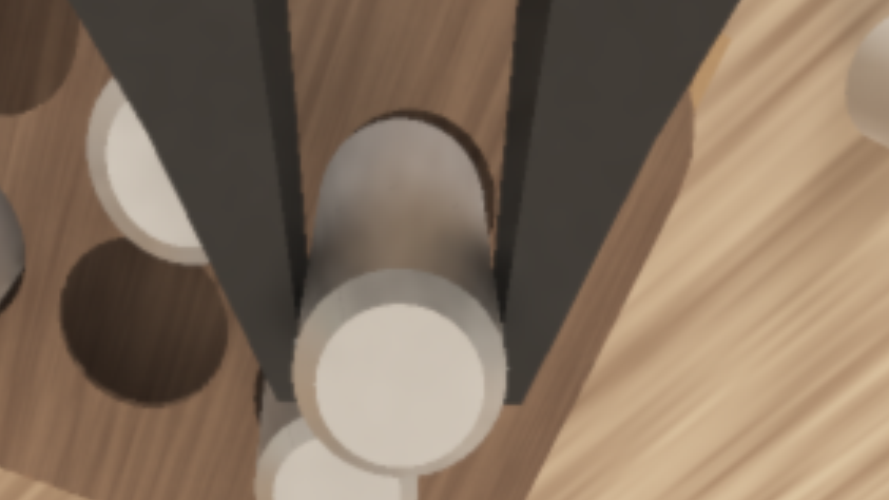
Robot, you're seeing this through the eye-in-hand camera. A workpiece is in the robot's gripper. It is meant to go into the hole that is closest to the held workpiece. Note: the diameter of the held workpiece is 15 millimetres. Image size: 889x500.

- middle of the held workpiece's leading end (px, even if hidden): [401, 204]
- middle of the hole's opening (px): [409, 207]
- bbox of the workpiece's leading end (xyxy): [337, 134, 464, 269]
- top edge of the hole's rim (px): [408, 109]
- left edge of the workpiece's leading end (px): [337, 204]
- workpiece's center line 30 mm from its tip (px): [400, 335]
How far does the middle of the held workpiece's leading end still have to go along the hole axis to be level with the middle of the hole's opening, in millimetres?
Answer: Unclear from nearly end-on: roughly 1 to 15 mm. A look from the side would help.
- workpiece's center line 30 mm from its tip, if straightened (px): [423, 294]
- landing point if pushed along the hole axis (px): [396, 186]
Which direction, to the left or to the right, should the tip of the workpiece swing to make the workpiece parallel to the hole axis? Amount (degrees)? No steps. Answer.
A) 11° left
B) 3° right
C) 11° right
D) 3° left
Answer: D
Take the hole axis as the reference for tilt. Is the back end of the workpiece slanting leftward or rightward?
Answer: It slants leftward.
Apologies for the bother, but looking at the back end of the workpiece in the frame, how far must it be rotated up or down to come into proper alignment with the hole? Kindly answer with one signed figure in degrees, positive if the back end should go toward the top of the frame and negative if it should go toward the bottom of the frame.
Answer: +6°
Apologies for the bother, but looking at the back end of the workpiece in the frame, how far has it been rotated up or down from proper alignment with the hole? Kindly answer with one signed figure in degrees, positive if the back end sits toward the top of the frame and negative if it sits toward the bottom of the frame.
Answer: -6°
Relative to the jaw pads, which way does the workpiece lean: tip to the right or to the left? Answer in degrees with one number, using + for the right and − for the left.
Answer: 0
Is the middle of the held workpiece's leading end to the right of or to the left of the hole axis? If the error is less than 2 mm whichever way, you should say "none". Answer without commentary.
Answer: none
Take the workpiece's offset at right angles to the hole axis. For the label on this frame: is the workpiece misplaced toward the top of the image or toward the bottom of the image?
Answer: Top
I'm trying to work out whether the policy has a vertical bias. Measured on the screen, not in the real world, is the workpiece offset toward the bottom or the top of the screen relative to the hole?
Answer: Top
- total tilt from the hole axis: 7°
